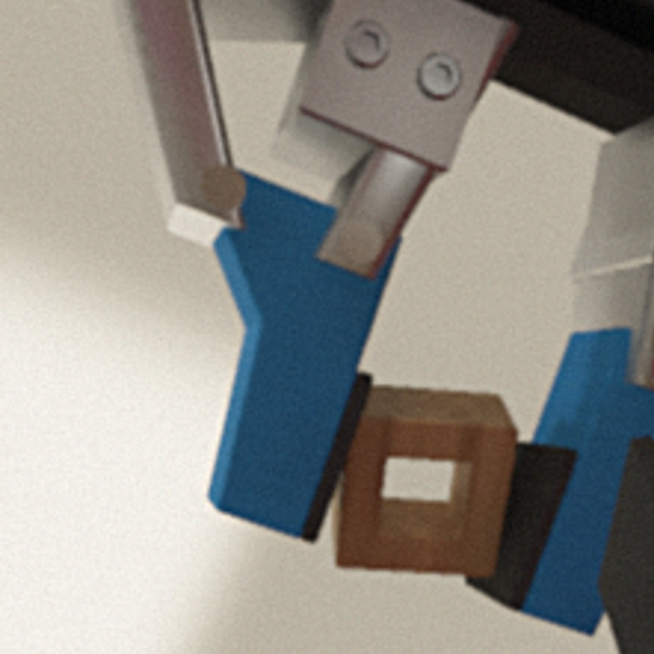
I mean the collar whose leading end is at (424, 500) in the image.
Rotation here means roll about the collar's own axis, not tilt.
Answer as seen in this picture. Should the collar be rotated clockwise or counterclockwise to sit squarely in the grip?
clockwise

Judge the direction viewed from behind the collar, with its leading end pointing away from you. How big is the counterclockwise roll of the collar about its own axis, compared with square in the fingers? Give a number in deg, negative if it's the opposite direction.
-17

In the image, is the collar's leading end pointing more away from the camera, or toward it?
toward
